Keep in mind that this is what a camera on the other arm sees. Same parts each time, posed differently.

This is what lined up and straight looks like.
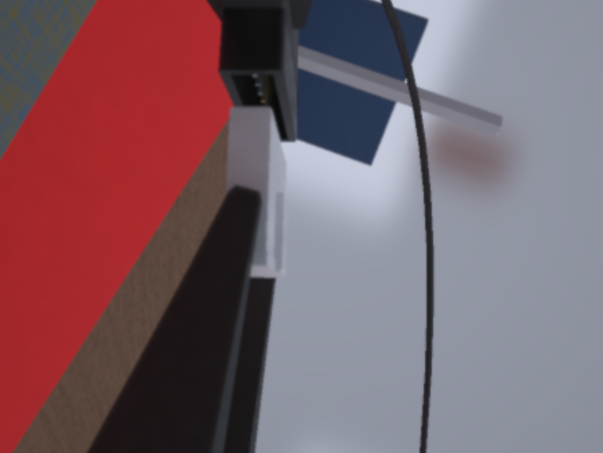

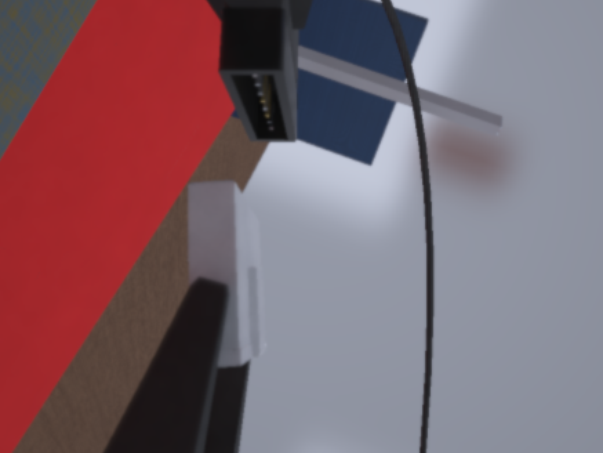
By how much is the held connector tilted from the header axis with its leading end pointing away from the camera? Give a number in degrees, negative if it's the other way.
+1.5
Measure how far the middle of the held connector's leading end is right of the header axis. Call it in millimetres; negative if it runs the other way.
-5.5
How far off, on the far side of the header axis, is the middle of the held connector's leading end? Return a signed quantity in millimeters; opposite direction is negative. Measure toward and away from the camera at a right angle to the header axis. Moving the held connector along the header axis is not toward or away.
-5.8

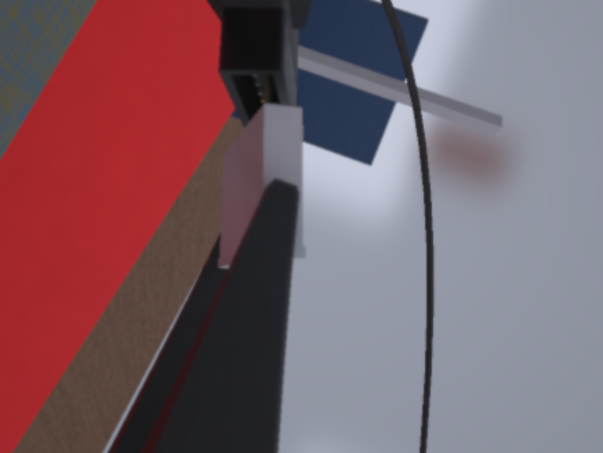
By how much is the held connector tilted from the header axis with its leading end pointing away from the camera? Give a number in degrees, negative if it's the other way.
-1.1
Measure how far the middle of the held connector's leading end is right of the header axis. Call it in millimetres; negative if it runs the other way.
-1.2
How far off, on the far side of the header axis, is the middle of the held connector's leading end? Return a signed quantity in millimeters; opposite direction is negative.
+1.8

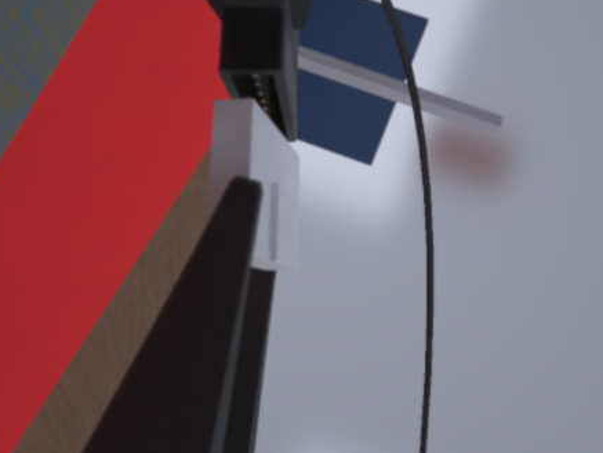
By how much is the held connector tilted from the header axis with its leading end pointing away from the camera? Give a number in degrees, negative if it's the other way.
0.0
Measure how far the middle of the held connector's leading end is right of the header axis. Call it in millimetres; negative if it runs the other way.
+0.1
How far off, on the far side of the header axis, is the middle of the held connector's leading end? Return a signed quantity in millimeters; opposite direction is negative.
+0.1

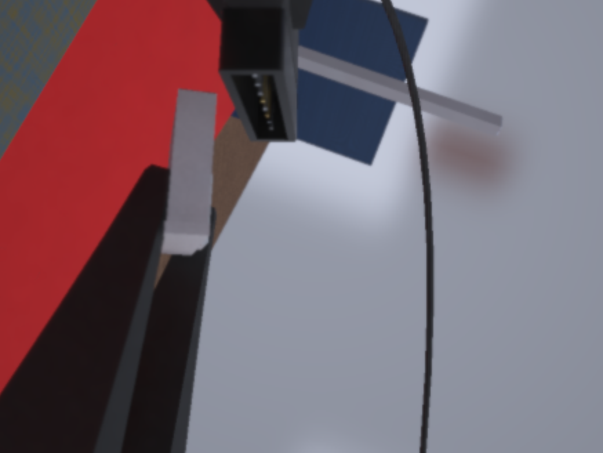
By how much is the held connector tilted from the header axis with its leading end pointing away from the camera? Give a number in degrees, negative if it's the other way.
+0.3
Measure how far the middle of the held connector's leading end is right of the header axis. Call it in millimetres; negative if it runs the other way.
-14.6
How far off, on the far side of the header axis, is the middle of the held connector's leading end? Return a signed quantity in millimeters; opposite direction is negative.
+8.2

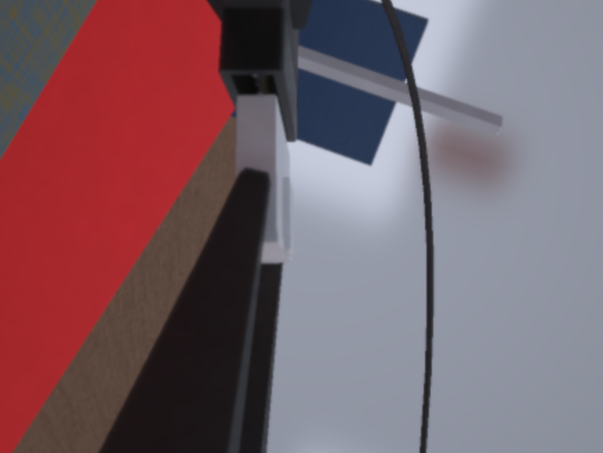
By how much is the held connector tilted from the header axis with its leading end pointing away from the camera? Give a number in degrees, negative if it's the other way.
+0.9
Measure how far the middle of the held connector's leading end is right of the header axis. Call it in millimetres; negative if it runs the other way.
+0.8
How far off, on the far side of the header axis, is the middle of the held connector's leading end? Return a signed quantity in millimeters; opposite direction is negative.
+4.2

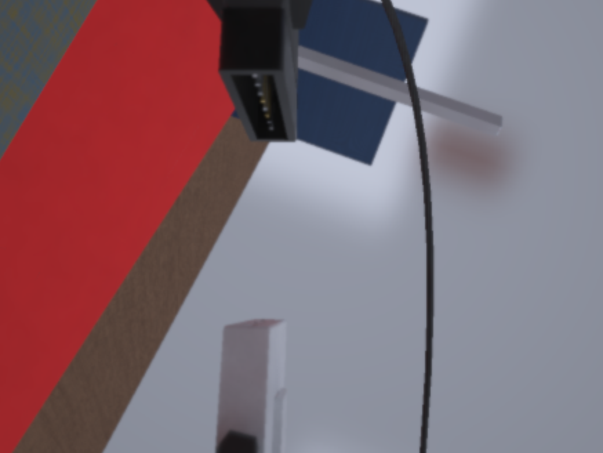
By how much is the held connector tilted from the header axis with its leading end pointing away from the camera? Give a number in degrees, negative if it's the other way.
-0.1
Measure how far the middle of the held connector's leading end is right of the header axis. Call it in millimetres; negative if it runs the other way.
+0.8
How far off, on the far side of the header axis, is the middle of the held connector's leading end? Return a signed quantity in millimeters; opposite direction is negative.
-2.0

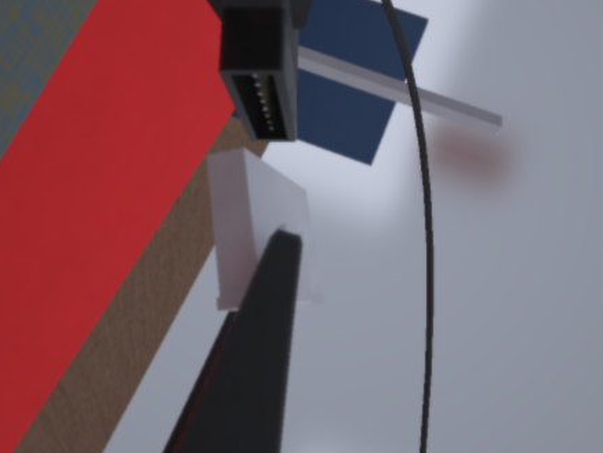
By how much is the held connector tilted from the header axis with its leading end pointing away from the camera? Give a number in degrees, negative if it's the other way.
+3.2
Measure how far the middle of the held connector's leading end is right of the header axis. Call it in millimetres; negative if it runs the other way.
+0.4
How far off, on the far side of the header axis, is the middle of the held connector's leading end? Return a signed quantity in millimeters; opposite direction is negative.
+2.7
